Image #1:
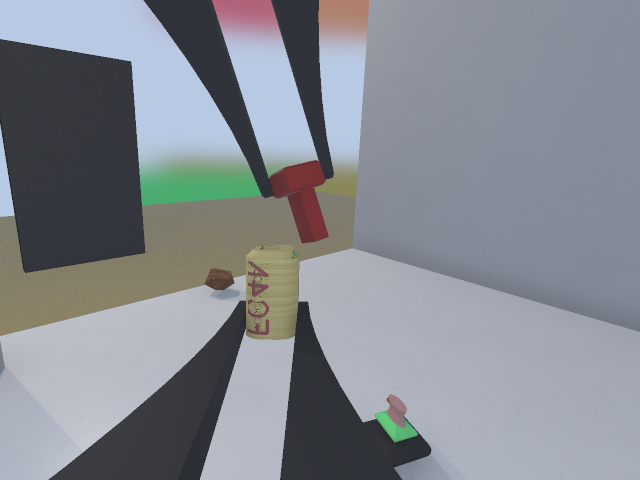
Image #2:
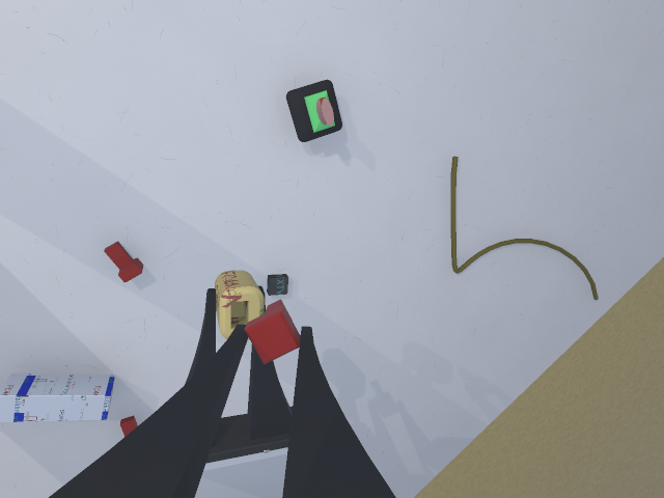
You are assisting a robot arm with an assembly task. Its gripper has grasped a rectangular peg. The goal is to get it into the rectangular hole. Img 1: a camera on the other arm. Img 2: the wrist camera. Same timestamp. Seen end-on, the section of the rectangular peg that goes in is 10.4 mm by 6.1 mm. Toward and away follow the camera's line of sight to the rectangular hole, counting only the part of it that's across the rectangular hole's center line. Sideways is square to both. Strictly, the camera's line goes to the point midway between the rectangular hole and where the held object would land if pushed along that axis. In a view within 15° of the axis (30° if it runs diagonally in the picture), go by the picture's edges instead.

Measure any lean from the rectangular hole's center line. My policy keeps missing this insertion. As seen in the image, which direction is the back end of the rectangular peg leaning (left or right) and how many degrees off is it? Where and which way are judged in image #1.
Left, 18 degrees
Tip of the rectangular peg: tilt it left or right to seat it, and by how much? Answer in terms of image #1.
Left by 18°
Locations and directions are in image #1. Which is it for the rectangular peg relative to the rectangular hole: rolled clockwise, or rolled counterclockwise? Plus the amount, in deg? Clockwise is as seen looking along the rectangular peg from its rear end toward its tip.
counterclockwise, 29°
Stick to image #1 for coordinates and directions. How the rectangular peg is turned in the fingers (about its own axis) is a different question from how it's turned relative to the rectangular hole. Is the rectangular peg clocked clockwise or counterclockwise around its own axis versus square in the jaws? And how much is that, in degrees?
counterclockwise, 29°
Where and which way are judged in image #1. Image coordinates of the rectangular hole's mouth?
(270, 247)
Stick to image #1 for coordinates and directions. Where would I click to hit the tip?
(315, 240)
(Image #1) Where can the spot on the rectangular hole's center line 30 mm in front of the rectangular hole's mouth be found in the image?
(271, 164)
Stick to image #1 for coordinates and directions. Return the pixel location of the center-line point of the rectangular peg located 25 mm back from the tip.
(294, 174)
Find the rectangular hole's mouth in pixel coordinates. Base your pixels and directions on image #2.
(239, 314)
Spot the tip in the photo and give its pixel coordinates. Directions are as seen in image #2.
(280, 312)
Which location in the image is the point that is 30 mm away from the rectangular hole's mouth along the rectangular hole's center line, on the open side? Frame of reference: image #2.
(250, 345)
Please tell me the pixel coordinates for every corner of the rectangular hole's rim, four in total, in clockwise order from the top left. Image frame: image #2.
(230, 301), (248, 300), (248, 327), (230, 328)
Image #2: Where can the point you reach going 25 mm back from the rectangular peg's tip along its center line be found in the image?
(273, 336)
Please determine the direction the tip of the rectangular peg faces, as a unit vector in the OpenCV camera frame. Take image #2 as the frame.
[-0.03, -0.16, 0.99]
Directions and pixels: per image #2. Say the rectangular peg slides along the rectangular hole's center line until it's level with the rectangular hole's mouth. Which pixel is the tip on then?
(278, 310)
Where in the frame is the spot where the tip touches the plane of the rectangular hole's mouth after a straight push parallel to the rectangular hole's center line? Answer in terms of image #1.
(314, 248)
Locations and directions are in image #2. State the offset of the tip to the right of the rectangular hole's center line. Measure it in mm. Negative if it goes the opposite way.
15
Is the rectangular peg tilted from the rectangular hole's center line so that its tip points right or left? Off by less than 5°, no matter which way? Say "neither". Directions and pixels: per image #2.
right
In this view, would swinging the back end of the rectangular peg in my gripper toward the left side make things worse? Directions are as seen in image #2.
Yes
